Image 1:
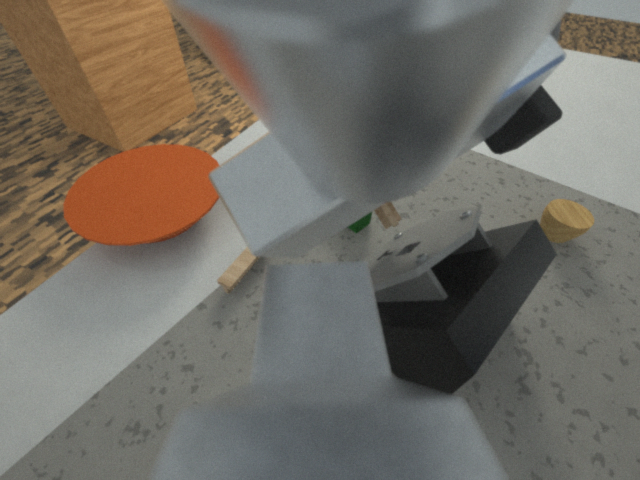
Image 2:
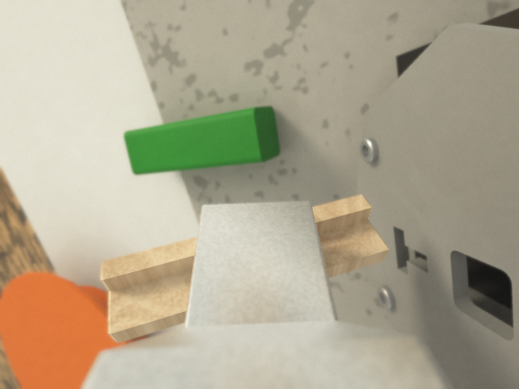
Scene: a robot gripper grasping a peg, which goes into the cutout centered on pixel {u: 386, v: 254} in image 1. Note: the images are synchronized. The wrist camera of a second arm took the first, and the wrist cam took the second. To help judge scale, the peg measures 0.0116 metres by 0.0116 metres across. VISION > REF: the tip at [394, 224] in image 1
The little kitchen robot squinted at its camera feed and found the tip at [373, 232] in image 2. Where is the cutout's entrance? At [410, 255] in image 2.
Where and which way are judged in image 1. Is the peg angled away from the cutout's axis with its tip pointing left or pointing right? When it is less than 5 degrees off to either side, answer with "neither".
neither
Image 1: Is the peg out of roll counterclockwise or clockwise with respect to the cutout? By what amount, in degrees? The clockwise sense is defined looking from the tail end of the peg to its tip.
Clockwise, 34 degrees
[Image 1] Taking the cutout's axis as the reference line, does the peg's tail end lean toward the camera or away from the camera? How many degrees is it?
Toward, 2 degrees
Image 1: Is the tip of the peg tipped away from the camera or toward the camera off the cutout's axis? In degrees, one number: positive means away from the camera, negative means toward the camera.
2
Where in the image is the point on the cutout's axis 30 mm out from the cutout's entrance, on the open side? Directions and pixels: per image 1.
[361, 214]
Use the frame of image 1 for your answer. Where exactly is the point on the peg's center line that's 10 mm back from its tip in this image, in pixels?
[386, 211]
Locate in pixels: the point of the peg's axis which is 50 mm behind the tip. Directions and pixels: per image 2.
[121, 304]
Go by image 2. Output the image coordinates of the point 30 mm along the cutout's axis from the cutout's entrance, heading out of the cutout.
[293, 288]
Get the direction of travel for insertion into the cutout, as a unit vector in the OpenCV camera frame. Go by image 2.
[0.96, -0.21, 0.17]
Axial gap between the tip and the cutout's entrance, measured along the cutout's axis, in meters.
0.0131 m
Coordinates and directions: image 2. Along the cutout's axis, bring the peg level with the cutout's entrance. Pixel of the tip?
[428, 217]
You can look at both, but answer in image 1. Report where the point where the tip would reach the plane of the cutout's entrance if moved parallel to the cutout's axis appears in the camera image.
[405, 242]
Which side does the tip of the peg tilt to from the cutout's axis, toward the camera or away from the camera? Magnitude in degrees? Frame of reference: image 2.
Away, 2 degrees
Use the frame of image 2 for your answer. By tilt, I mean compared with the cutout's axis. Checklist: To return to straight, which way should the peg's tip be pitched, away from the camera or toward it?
The tip should be pitched 2° toward the camera.
